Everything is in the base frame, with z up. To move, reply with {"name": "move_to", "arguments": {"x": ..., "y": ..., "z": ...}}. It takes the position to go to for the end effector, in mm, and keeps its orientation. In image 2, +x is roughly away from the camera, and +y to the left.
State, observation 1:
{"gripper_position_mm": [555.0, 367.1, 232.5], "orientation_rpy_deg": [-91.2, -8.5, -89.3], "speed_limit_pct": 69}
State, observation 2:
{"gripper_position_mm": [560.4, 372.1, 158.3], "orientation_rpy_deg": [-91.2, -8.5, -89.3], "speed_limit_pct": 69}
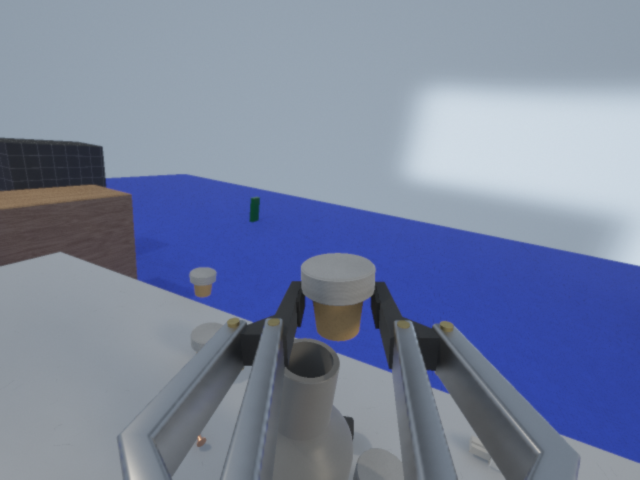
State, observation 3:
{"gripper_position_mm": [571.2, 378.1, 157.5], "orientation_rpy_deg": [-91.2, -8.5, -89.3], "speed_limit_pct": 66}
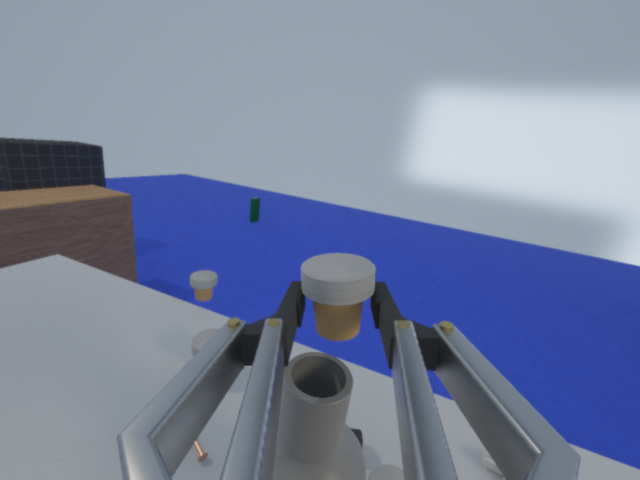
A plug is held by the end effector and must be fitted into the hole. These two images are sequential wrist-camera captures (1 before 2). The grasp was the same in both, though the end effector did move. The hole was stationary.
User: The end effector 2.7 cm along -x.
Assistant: {"name": "move_to", "arguments": {"x": 544.2, "y": 378.1, "z": 157.5}}
